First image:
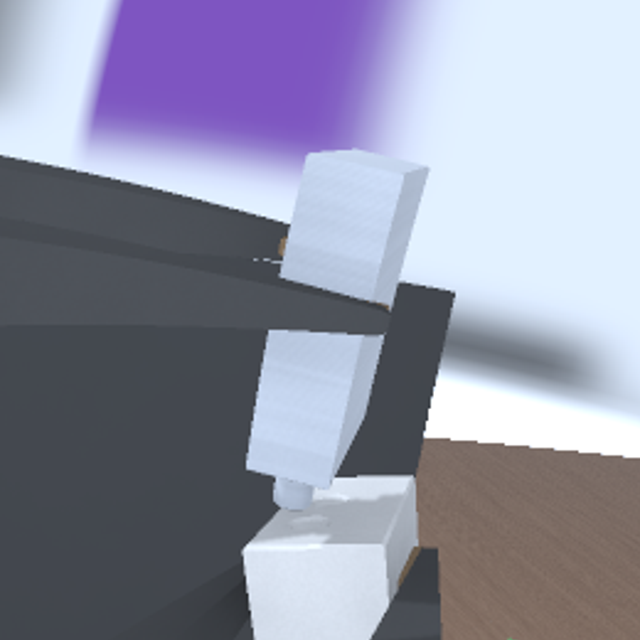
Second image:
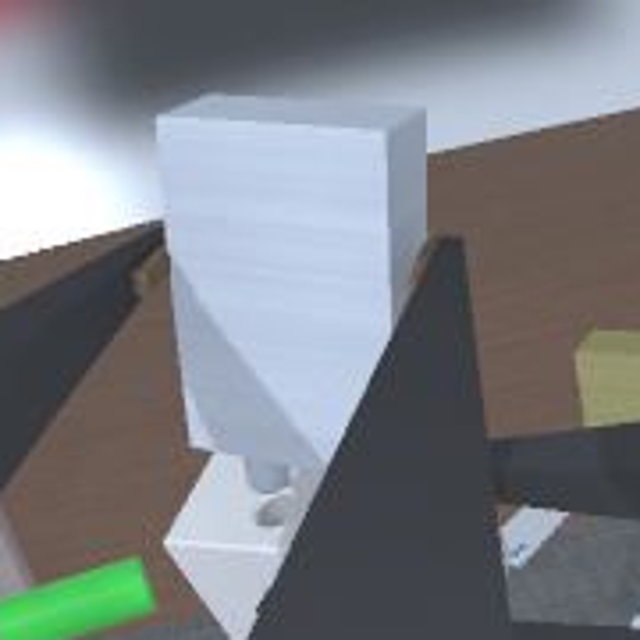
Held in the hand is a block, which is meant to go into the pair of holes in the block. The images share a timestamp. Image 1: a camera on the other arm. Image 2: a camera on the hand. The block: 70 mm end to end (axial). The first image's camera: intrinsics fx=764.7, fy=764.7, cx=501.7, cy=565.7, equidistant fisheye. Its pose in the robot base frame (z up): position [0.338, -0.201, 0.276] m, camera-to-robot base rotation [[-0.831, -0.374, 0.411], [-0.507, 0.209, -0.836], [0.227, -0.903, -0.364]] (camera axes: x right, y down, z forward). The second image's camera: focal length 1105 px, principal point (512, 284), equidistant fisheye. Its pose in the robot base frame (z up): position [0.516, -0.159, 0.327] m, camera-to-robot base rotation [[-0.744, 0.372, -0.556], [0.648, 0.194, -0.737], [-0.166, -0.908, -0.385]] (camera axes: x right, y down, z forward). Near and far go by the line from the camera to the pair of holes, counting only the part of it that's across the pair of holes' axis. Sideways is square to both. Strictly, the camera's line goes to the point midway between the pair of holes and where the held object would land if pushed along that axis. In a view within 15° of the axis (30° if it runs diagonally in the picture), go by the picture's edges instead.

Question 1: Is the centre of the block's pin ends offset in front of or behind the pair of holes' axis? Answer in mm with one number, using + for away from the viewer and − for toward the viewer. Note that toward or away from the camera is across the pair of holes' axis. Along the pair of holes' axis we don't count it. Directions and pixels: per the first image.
-2.8
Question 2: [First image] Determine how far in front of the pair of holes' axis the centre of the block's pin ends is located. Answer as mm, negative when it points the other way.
2.8
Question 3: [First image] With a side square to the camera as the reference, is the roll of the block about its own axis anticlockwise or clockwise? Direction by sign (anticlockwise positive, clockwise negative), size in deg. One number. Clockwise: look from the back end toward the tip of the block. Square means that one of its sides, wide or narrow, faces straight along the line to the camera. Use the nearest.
-9.1
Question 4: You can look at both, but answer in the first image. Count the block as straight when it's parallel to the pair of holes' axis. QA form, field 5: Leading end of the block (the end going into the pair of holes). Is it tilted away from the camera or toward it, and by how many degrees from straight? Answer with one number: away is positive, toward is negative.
15.6°
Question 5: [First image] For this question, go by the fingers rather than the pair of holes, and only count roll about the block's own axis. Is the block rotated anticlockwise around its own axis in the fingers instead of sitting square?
No
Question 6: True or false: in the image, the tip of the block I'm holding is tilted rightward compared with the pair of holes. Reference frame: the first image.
False
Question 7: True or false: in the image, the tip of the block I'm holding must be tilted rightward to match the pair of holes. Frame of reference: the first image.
True
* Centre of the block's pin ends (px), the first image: (302, 482)
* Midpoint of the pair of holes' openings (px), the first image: (318, 510)
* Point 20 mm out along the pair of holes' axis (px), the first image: (312, 423)
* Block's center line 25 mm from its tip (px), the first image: (323, 377)
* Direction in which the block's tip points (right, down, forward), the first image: [-0.29, 0.81, 0.51]
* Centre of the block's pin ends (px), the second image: (314, 493)
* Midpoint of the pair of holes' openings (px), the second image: (318, 509)
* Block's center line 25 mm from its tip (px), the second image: (304, 370)
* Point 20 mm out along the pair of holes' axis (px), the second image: (277, 435)
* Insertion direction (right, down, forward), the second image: [0.26, 0.78, 0.57]
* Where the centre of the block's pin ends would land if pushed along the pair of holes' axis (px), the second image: (329, 519)
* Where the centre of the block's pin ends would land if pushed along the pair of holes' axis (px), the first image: (305, 515)
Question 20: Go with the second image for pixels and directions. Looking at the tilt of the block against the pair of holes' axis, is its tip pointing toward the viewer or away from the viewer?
Toward
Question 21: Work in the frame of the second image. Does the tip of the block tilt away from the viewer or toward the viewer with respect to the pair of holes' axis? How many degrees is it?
5.3° toward
